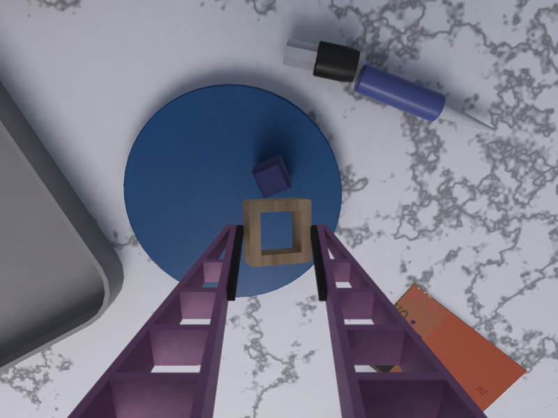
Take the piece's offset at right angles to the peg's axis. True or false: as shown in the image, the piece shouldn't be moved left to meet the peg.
False
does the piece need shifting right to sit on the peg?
no
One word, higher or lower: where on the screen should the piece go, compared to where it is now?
higher
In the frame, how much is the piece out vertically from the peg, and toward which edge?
8.3 mm, toward the bottom edge
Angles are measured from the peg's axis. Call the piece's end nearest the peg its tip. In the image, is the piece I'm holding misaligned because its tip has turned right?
No
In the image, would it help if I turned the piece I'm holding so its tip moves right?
Yes
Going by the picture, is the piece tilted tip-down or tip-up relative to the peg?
tip-down
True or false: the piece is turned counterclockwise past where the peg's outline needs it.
False
